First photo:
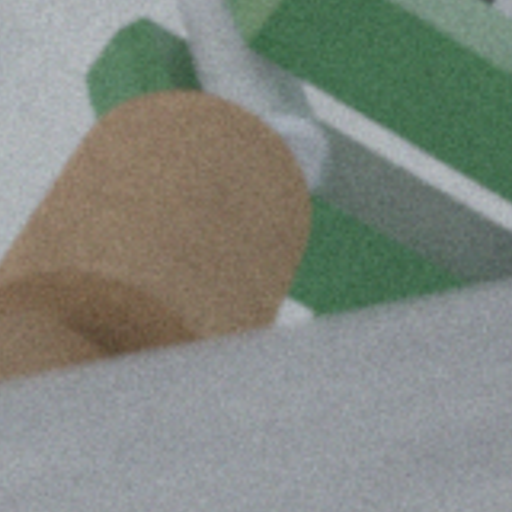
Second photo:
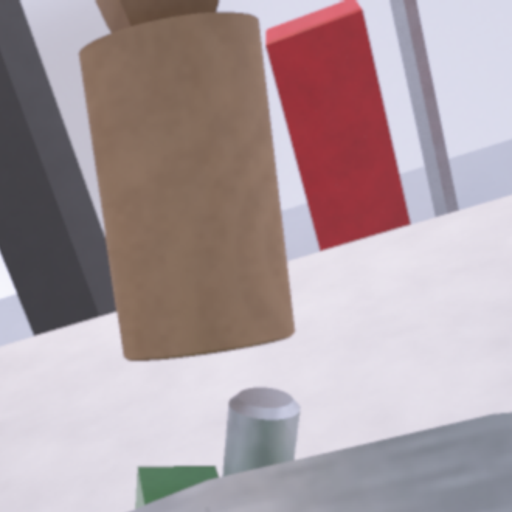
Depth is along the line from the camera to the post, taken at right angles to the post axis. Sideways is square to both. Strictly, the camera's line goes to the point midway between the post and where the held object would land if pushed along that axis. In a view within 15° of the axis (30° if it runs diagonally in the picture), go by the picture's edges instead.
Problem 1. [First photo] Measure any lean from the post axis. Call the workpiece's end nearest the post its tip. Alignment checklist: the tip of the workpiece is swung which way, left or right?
right
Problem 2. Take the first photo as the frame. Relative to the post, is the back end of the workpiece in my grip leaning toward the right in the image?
No
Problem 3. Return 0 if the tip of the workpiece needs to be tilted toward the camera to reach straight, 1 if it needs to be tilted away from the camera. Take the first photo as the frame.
0
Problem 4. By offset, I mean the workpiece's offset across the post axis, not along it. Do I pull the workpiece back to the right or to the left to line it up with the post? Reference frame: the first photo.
right
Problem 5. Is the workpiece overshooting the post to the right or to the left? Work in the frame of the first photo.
left
